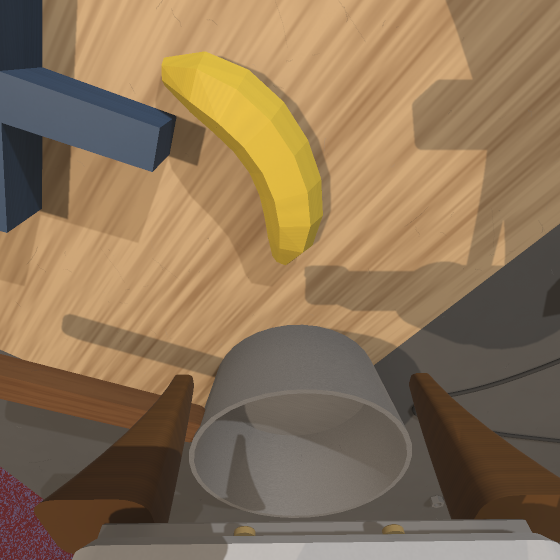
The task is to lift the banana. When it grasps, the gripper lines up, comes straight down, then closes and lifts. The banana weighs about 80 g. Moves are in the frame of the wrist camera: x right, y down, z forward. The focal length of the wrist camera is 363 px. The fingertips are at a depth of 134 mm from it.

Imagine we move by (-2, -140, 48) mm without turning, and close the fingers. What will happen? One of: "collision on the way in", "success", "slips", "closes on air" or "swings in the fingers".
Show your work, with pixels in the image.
Open fingertips: (212, 74) and (372, 75)
Their height above the table: 5 mm
Way in: a finger hits the banana at (206, 83).
Answer: collision on the way in
